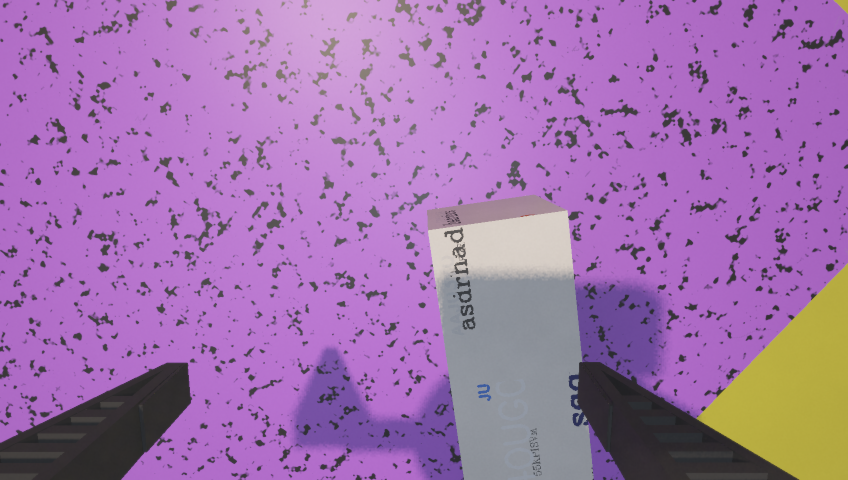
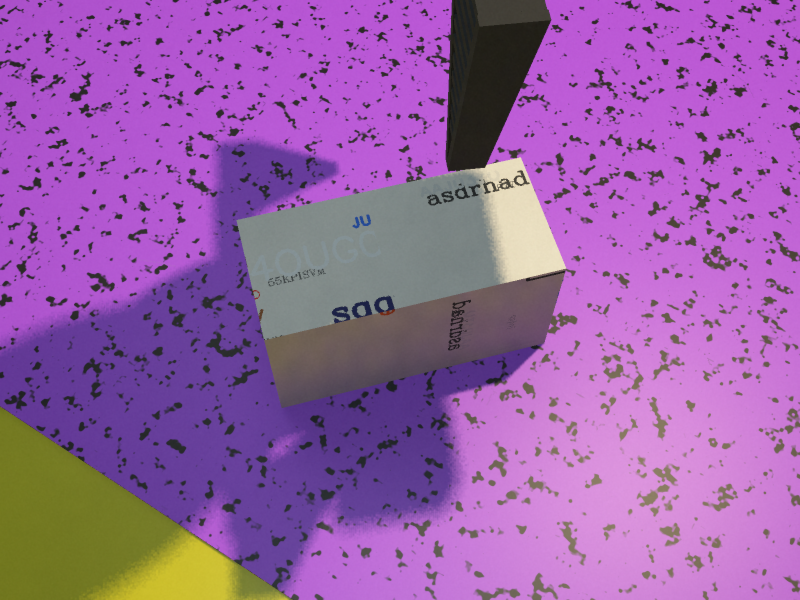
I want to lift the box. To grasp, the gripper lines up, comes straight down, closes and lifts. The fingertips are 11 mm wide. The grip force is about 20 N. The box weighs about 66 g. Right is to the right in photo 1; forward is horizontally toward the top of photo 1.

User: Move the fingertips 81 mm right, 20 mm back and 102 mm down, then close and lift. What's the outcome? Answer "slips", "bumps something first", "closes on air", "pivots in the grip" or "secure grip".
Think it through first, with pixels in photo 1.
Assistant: Open fingertips: (475, 323) and (694, 323)
Their height above the table: 8 mm
Way in: a finger hits the box at (486, 381).
Answer: bumps something first

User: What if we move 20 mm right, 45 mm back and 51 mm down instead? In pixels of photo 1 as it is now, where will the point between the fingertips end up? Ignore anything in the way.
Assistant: (451, 437)

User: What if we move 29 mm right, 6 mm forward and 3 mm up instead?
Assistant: (504, 366)
